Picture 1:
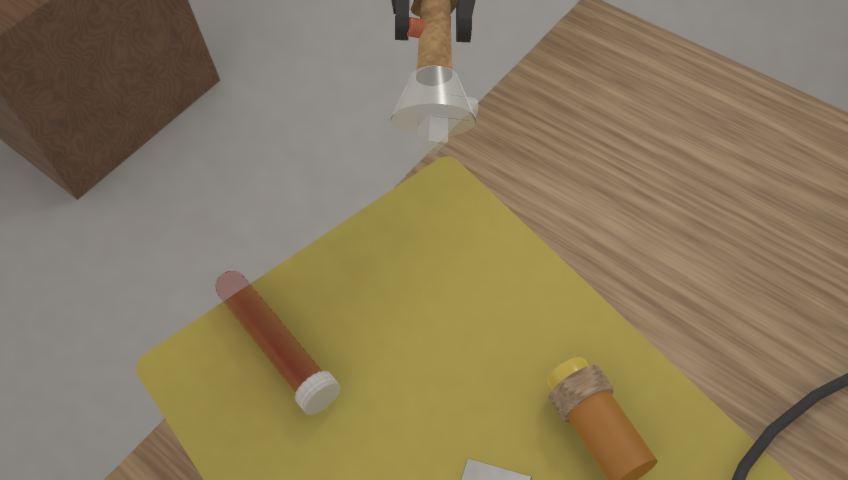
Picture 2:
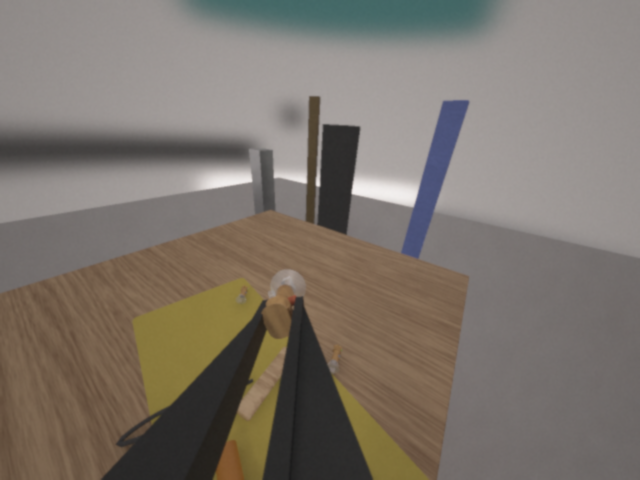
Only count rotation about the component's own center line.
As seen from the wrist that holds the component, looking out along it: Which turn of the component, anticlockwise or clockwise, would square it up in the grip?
clockwise

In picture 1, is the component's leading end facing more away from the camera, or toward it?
toward
